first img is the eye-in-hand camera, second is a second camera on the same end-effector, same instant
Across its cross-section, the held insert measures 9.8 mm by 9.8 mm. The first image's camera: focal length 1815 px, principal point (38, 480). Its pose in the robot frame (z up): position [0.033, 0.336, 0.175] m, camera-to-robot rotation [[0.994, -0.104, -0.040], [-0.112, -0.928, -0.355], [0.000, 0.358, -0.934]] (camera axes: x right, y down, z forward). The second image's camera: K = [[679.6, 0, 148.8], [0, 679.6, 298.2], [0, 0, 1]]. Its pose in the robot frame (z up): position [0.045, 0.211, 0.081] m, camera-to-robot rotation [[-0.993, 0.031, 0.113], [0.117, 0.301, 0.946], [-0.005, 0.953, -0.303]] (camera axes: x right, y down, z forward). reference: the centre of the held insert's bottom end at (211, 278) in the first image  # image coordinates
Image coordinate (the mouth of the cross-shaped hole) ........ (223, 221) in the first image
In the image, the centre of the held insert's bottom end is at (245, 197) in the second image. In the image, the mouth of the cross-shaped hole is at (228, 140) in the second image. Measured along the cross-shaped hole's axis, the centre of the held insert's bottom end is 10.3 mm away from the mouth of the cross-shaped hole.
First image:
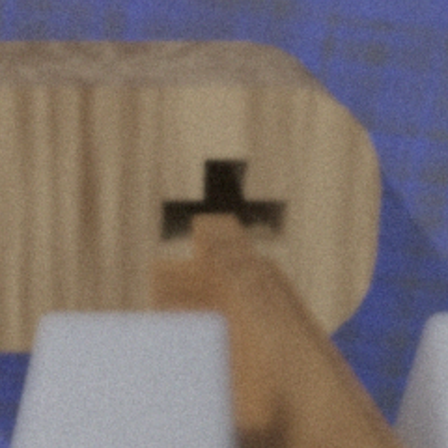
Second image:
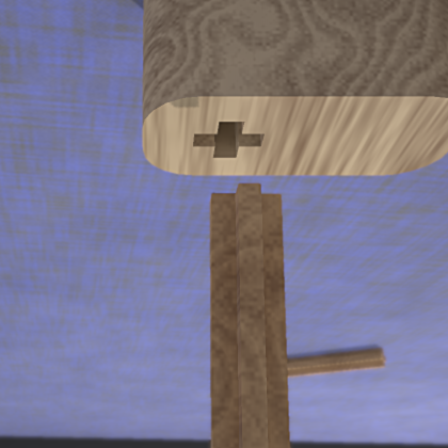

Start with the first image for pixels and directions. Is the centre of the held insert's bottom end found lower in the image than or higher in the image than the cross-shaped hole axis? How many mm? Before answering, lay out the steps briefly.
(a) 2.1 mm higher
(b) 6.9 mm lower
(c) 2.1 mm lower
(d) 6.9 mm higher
Tip at (211, 278), cross-shaped hole at (223, 221)
Gap along the axis ≈ 10.3 mm
Pushed straight in, it lands at (200, 246)
Its miss has a component of 25.1 px toward the bottom of the picture
Scale that way ≈ 11.9 px/mm
Offset = 25.1 / 11.9 = 2.1 mm
Answer: c
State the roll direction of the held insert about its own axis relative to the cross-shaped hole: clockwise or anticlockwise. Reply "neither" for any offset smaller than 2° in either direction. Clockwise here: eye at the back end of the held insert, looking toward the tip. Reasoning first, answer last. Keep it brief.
Across its tip, its midline runs from (148, 278) to (274, 277)
Matched to the cross-shaped hole, that would run from (148, 278) to (274, 277)
So it's rolled about 0°
Answer: neither
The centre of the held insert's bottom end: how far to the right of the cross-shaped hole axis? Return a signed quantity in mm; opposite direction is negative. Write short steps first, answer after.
Tip at (211, 278), cross-shaped hole at (223, 221)
Gap along the axis ≈ 10.3 mm
Pushed straight in, it lands at (200, 246)
Its miss has a component of 22.5 px to the left
Scale that way ≈ 12.11 px/mm
Offset = 22.5 / 12.11 = 1.9 mm
Answer: -1.9
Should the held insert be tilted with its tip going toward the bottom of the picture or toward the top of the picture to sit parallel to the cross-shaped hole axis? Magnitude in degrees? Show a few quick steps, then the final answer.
Tip at (211, 278)
30 mm back along its center line: (262, 382)
If it were straight, that would be at (254, 400)
The difference has a component of 18.3 px toward the top of the picture
At about 15.38 px/mm, that's 18.3 / 15.38 = 1.2 mm
Its back end leans asin(1.2 / 30) = 2° that way, so its tip points toward the bottom of the picture
Answer: 2° up
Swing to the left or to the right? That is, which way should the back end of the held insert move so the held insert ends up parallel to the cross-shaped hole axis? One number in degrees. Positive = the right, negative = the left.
-1
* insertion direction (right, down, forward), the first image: [0.00, -0.36, 0.93]
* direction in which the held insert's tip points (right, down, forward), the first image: [-0.02, -0.32, 0.95]
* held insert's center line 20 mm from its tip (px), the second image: (247, 335)
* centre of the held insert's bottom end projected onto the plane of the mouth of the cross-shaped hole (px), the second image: (242, 132)
